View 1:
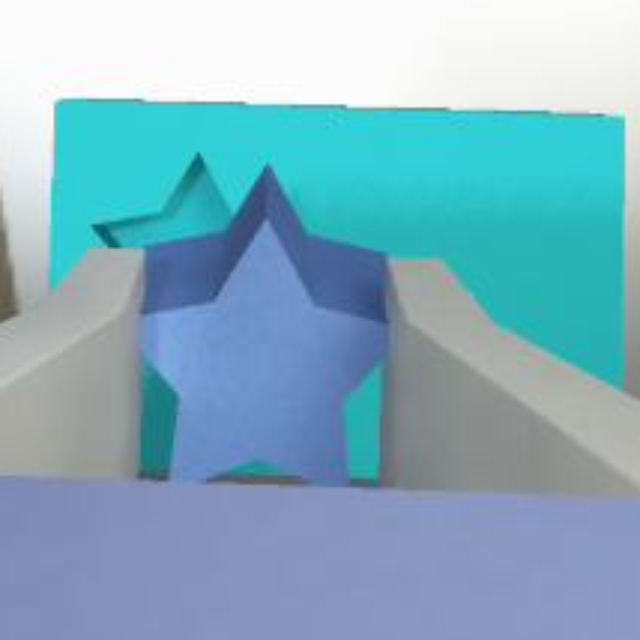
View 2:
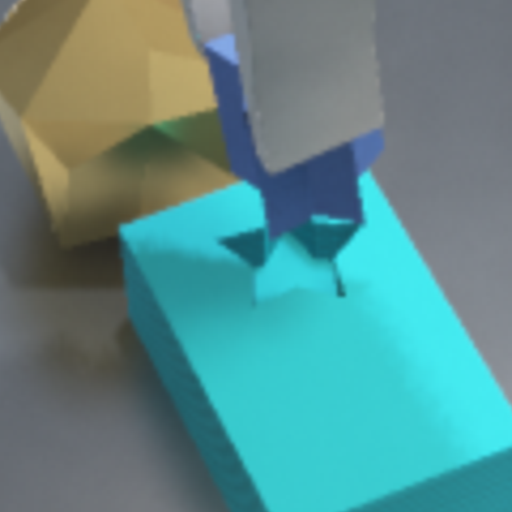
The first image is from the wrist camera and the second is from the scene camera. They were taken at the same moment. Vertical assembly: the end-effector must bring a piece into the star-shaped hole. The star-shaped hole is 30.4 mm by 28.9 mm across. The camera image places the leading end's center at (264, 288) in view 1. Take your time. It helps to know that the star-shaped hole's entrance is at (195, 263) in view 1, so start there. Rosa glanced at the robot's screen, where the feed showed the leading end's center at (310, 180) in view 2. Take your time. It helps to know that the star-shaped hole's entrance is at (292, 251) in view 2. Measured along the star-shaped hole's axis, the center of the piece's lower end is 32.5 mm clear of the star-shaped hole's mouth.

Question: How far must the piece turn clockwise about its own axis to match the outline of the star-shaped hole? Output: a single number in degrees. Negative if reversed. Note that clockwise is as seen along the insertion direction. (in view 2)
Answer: 0
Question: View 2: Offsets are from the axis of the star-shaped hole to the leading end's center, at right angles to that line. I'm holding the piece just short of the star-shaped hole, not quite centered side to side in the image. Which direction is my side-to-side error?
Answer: Rightward.
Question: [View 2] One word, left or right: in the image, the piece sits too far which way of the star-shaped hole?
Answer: right
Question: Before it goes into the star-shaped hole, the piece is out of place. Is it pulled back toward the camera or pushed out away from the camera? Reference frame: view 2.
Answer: Pulled back
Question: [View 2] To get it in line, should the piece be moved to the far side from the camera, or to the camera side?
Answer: To the far side from the camera, 8.7 mm.
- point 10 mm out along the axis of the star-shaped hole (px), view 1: (192, 271)
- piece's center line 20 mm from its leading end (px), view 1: (263, 327)
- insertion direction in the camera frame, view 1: [0.01, 0.05, 1.00]
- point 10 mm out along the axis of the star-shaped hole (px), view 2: (290, 220)
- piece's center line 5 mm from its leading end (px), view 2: (307, 164)
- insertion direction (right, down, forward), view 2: [0.07, 0.67, 0.74]
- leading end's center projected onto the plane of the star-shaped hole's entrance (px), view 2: (315, 285)
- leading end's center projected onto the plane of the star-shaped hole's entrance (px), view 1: (263, 260)
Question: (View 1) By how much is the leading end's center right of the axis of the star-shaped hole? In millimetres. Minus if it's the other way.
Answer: +9.7
